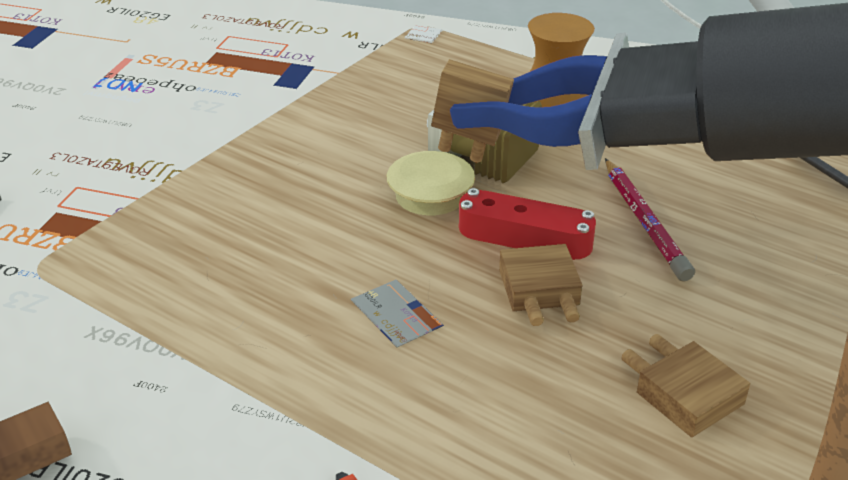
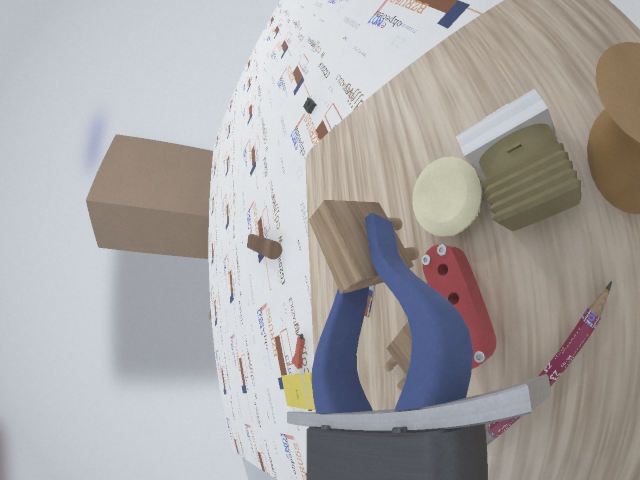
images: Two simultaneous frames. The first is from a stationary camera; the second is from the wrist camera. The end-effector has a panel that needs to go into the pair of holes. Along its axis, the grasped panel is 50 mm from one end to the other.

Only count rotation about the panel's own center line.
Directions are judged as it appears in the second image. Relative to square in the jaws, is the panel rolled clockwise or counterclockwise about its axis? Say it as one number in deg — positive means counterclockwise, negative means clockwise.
+1
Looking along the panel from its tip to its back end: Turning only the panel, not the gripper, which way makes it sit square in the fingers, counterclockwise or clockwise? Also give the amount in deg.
counterclockwise, 1°
